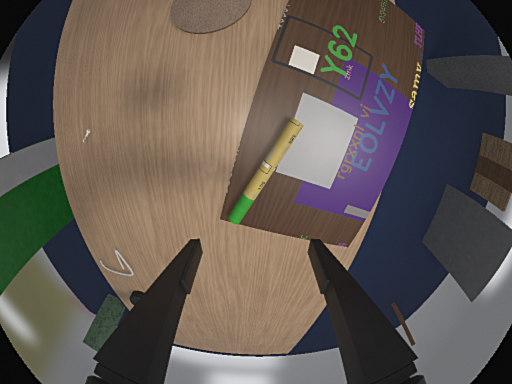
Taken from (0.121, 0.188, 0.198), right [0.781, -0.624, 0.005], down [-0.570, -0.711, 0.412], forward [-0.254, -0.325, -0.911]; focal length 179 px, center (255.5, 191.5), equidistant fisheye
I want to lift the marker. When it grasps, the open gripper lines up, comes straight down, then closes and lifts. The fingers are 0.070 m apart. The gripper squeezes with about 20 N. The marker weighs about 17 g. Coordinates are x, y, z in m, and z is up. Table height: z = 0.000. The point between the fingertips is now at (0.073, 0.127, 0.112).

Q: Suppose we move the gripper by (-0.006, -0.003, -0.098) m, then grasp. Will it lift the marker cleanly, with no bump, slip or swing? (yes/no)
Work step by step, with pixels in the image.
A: Open fingertips: (221, 191) and (283, 191)
Their height above the table: 0.014 m
Way in: clear.
The fingers overlap it by 0.002 m from their tips.
They meet a corner or a slope.
That's too steep for friction to hold.
Answer: no

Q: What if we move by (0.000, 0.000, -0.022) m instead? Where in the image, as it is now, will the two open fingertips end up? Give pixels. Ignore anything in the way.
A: (208, 226) and (301, 226)

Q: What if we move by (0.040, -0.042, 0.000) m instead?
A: (288, 255) and (374, 246)

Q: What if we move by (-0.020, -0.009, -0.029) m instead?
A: (202, 240) and (285, 241)

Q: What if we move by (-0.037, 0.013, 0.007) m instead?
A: (155, 261) and (251, 268)

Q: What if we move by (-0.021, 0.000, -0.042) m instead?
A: (198, 224) and (276, 225)

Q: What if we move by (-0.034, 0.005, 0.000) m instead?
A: (169, 260) and (262, 265)

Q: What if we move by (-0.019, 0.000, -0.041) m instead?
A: (199, 224) and (278, 225)
